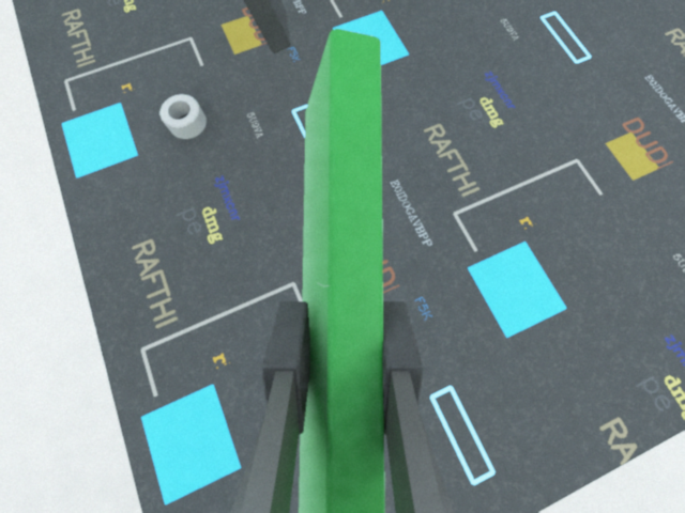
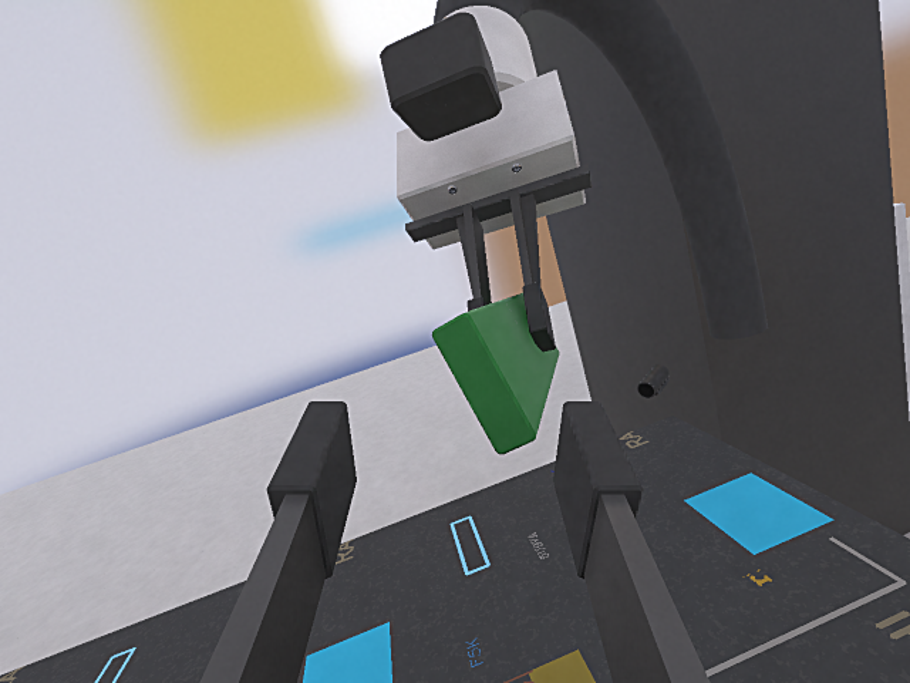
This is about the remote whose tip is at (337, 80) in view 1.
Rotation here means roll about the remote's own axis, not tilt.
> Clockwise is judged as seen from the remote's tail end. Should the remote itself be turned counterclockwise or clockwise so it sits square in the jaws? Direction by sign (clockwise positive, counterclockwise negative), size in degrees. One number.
-15.1
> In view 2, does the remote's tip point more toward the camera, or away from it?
toward
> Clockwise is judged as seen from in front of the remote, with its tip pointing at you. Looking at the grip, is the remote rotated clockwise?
no
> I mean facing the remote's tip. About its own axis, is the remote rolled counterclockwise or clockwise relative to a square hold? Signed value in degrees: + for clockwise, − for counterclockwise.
-15.1
